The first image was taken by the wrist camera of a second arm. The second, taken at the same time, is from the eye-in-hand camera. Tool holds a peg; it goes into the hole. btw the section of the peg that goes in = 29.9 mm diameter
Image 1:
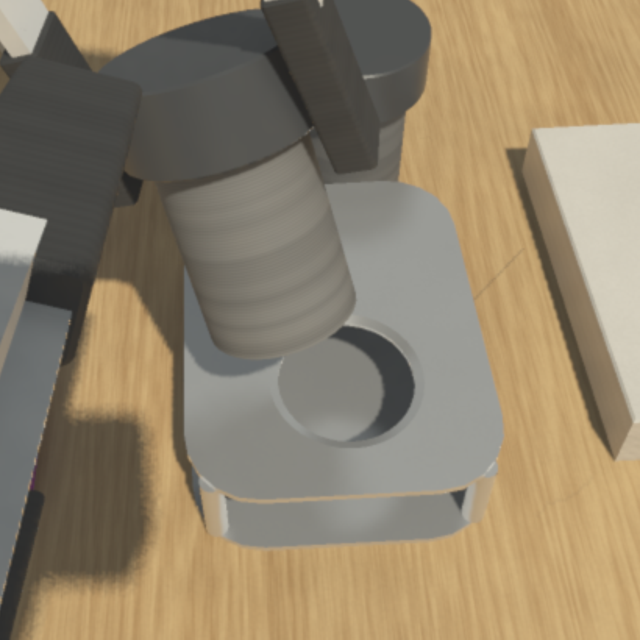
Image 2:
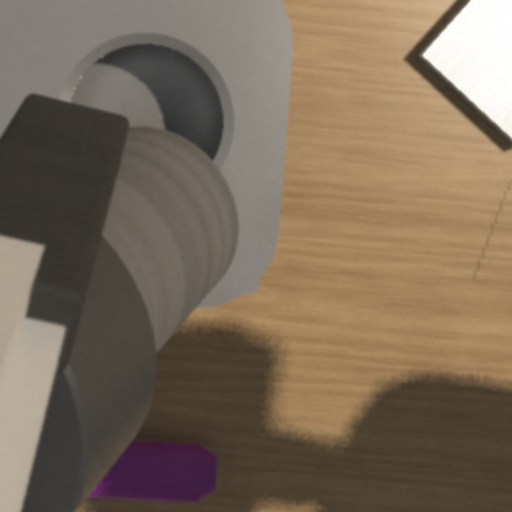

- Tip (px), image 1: [282, 312]
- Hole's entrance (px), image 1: [346, 377]
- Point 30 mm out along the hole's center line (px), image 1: [351, 295]
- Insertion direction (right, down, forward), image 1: [0.05, 0.69, 0.72]
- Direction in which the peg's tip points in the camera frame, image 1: [0.29, 0.88, 0.38]
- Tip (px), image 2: [150, 217]
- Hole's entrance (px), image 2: [145, 122]
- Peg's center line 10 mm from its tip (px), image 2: [122, 239]
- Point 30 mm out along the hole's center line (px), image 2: [137, 129]
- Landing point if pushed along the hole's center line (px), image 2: [156, 194]
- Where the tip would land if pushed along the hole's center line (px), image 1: [284, 392]
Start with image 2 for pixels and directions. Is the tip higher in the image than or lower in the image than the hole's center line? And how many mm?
Lower, 14.1 mm
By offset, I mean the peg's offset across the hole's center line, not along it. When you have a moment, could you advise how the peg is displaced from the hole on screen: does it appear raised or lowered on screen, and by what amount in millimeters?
Lowered, 14.1 mm
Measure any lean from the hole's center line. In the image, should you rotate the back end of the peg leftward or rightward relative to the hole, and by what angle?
Rightward, 23.0°
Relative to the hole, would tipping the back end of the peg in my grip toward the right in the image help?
Yes
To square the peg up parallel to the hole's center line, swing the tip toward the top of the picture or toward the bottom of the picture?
Down
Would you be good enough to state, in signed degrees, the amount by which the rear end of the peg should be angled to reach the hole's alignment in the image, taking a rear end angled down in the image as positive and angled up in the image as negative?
-11.8°
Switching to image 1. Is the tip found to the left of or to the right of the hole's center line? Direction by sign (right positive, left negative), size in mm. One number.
-13.5
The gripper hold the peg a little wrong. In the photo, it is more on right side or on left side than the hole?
Left side
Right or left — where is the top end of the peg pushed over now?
It is pushed over to the left.
